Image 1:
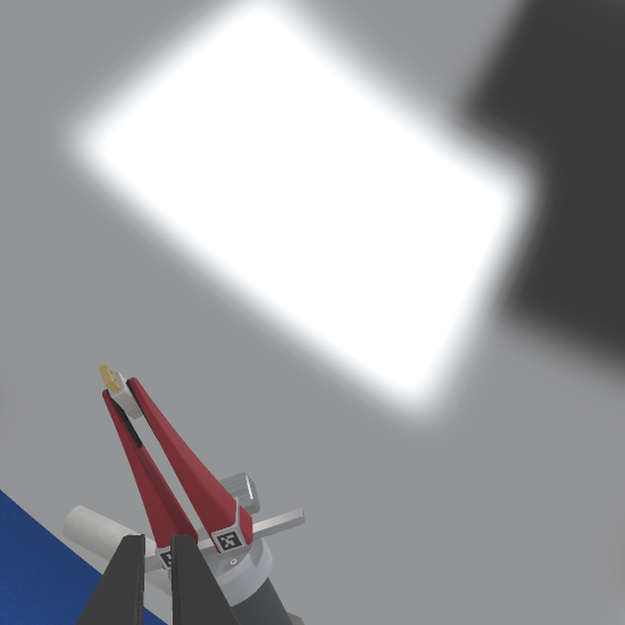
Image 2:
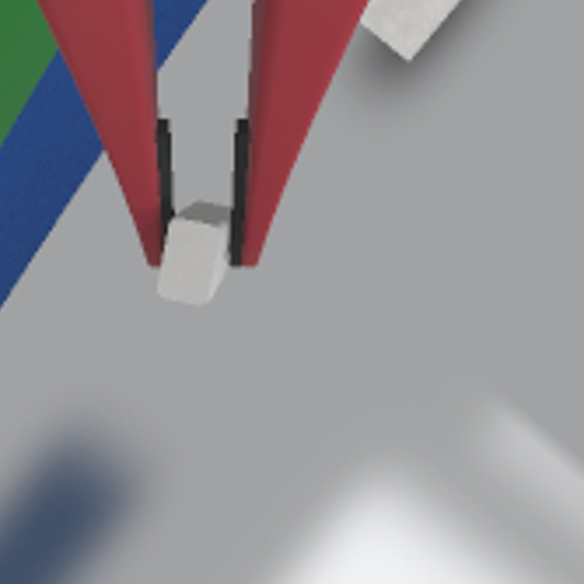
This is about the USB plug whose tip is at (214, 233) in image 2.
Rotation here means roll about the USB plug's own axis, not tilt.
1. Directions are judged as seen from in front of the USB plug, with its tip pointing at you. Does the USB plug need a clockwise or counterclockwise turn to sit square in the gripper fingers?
clockwise

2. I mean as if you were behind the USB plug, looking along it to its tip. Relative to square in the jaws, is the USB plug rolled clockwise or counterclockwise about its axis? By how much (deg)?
clockwise, 11°

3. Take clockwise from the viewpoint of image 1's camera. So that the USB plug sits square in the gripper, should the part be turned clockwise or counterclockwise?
clockwise
